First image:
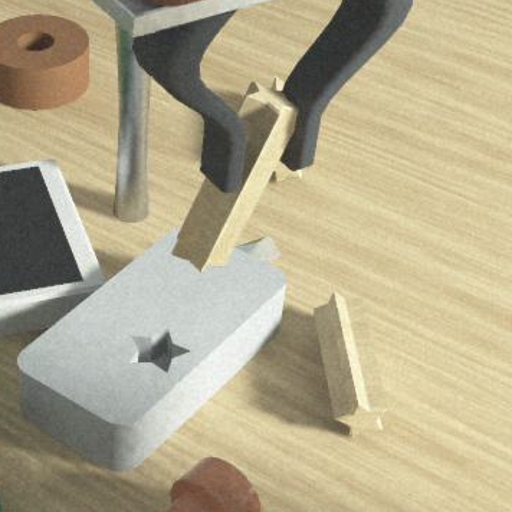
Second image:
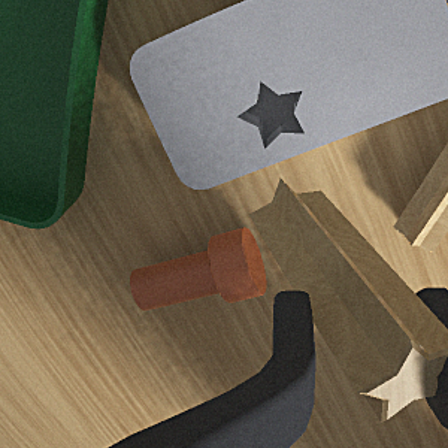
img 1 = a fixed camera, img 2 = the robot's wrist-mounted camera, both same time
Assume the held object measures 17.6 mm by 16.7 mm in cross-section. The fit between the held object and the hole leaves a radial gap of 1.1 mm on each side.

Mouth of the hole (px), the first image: (157, 350)
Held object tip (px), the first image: (195, 256)
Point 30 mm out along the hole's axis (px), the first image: (160, 282)
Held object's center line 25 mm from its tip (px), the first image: (228, 189)
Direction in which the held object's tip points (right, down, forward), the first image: [-0.32, 0.73, 0.60]
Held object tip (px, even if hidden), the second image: (286, 211)
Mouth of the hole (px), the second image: (273, 114)
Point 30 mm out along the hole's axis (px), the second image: (268, 142)
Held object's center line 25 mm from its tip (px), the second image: (329, 270)
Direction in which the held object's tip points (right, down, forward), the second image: [-0.33, -0.38, 0.87]
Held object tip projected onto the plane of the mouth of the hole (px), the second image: (289, 150)
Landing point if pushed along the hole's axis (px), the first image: (187, 366)
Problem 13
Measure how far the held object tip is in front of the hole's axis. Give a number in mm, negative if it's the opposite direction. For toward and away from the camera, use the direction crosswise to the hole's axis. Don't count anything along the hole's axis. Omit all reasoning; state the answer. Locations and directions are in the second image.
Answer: -11
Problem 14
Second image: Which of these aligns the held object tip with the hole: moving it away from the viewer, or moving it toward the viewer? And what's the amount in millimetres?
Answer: 11 mm toward
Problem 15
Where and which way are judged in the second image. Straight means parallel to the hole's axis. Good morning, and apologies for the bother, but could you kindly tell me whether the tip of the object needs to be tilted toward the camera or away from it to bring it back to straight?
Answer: Away
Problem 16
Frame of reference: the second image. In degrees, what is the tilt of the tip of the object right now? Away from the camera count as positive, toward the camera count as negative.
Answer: -2.7°
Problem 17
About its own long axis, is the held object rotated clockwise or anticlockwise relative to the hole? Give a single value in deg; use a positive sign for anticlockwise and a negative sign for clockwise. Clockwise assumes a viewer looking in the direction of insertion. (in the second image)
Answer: -10.9
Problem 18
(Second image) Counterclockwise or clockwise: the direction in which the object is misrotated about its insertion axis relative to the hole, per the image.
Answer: clockwise
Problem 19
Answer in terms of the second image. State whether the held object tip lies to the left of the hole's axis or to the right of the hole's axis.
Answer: Right
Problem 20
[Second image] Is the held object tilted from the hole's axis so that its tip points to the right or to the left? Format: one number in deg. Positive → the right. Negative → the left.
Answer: -20.8
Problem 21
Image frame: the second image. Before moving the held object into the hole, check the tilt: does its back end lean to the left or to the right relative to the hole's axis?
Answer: Right
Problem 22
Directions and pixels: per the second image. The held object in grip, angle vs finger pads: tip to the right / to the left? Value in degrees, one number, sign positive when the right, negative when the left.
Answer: -19.1
